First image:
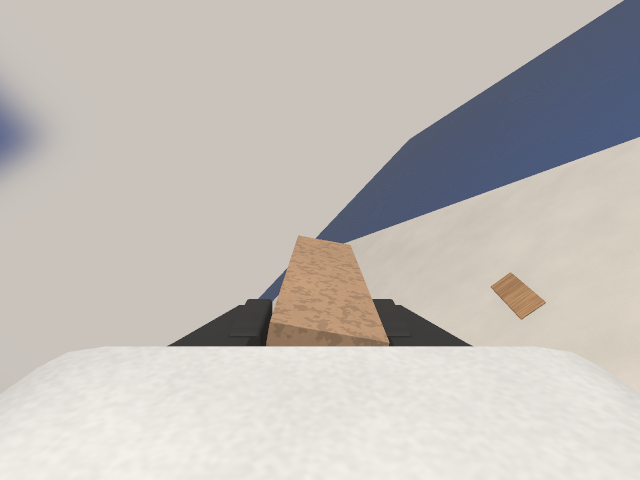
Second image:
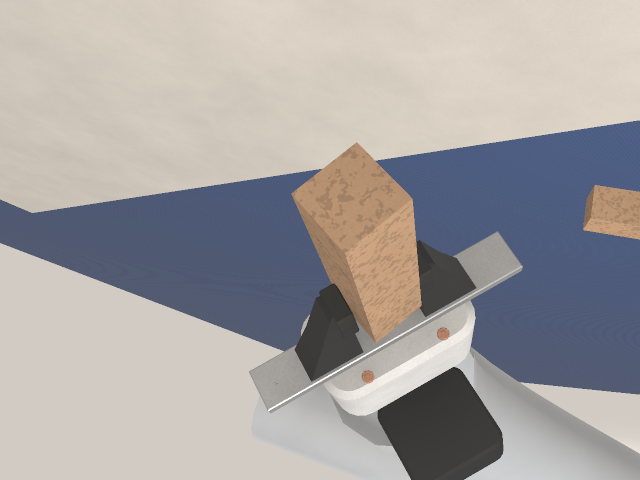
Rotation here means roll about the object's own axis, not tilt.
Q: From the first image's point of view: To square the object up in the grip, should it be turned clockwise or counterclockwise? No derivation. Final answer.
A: counterclockwise

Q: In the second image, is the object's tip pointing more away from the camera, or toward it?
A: toward

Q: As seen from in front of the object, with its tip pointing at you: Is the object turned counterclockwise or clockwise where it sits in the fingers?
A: counterclockwise

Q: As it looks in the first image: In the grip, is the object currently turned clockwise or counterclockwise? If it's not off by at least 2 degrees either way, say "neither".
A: clockwise
